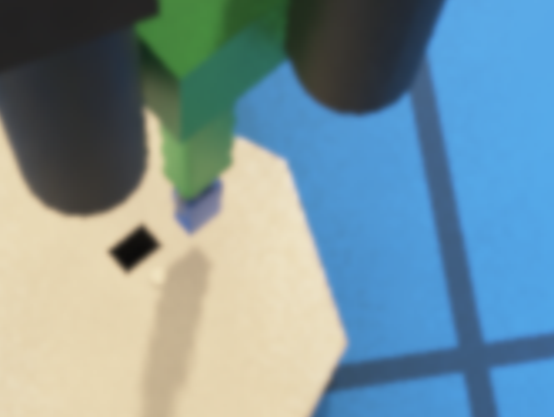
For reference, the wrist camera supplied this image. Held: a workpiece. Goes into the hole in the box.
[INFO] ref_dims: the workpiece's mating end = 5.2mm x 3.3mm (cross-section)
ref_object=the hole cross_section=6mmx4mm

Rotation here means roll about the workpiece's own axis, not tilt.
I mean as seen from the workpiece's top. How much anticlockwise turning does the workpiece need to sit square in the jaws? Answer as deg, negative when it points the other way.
-18.7

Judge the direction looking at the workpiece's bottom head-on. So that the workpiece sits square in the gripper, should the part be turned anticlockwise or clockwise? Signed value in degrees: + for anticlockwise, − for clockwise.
18.7

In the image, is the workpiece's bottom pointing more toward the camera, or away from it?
away
